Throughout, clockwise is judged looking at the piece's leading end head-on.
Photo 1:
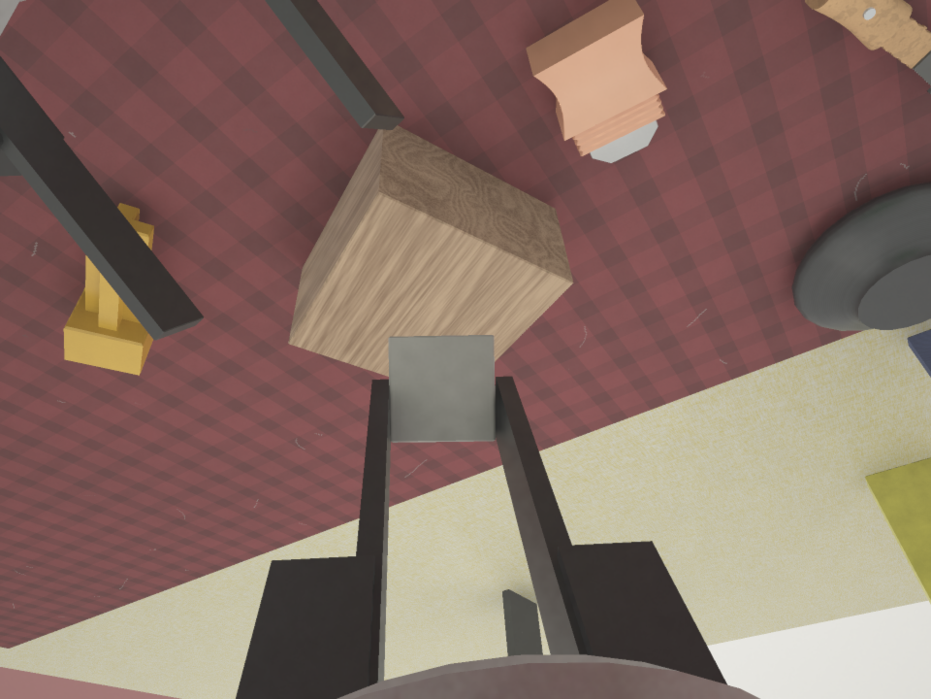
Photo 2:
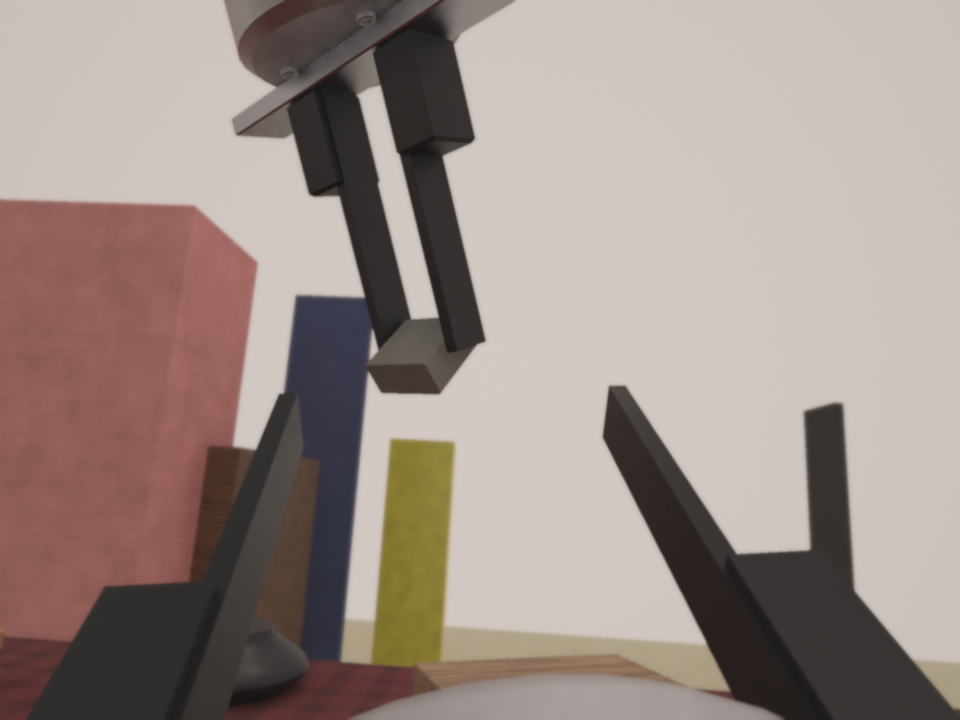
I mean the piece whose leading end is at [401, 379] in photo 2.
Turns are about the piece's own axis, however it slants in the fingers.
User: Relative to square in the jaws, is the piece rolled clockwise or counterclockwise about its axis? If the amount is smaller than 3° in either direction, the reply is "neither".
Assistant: Clockwise
